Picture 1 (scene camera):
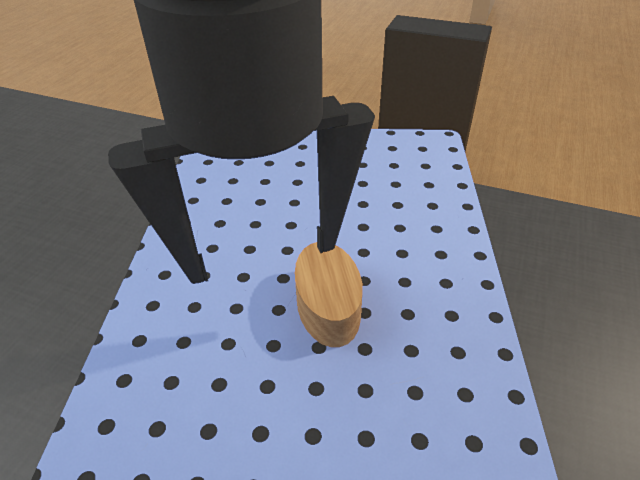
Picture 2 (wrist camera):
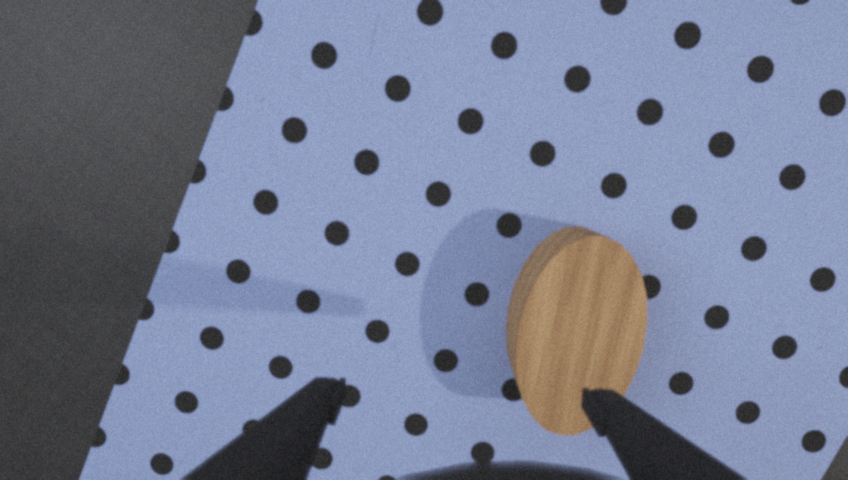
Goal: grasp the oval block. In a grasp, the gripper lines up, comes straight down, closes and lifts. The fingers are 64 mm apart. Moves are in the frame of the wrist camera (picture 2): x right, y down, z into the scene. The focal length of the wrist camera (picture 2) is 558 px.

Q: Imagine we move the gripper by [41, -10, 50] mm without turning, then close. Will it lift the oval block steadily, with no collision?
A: Yes
